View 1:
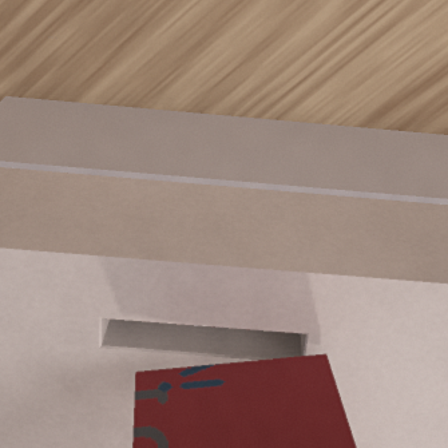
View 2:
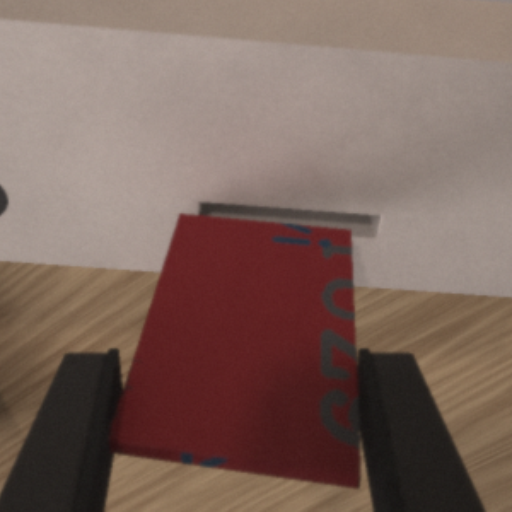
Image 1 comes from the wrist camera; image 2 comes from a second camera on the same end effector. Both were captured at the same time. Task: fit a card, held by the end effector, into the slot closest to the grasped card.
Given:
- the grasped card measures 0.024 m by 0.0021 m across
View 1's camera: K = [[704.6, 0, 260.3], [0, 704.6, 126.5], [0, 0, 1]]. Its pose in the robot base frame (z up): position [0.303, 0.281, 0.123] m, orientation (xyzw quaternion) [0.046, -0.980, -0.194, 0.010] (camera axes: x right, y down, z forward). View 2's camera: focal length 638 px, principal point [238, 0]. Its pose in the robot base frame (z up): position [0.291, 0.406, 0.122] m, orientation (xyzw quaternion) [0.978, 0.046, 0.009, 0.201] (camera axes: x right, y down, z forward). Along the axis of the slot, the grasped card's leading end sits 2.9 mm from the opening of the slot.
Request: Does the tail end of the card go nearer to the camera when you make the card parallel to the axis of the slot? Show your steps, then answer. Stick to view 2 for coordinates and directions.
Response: If it were straight, the card would be seen about 43° from end-on
It's seen about 42° from end-on
Its tail end leans 43 - 42 = 1° nearer to the camera, so its leading end points further from the camera
So: No
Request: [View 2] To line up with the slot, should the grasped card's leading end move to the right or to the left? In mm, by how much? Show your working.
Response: Leading end at [264, 226], slot at [289, 221]
Gap along the axis ≈ 2.9 mm
Pushed straight in, it lands at [263, 211]
Its miss has a component of 25.5 px to the left
Scale that way ≈ 6.91 px/mm
Offset = 25.5 / 6.91 = 3.7 mm
So: Right, 3.7 mm
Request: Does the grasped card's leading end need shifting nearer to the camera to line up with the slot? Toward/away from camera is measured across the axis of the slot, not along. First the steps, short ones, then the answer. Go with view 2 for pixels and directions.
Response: View 2: leading end at [264, 226], slot at [289, 221]
View 1: leading end at [232, 367], slot at [203, 341]
Let g be the gap along the axis, d the offset away from view 2's camera, and s the offset to the right in view 2
s ≈ -3.7 mm
In view 2 it looks 0.3 mm out along the axis: 0.68 g + 0.74 d + 0.02 s = 0.3
In view 1 it looks 2.9 mm out along the axis: 0.64 g - 0.76 d + 0.16 s = 2.9
Solving: g = 2.9 mm, d = -2.2 mm
So: No
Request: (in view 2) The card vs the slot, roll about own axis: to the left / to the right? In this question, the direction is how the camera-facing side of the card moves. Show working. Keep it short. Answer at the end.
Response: Across its leading end, its midline runs from [180, 218] to [350, 234]
Matched to the slot, that would run from [180, 211] to [350, 240]
So it's rolled about 5° to the left
So: Left
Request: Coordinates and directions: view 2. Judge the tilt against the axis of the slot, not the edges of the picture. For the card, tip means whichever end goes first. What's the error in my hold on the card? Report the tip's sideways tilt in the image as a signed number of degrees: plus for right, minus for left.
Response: 8°
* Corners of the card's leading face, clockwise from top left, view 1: [135, 370], [326, 352], [325, 365], [136, 383]
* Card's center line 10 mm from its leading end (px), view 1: [241, 430]
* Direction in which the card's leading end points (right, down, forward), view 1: [-0.13, -0.39, 0.91]
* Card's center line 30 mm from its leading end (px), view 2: [233, 443]
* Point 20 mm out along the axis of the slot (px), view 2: [302, 344]
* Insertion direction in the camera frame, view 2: [0.00, -0.39, 0.92]
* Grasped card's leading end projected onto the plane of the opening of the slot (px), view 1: [233, 352]
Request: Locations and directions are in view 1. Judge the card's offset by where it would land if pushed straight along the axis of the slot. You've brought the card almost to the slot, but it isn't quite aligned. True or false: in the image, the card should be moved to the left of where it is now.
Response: True
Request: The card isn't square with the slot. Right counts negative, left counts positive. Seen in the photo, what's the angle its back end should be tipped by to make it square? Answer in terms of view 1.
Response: 8°
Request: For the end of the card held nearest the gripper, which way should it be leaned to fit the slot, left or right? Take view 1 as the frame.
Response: left
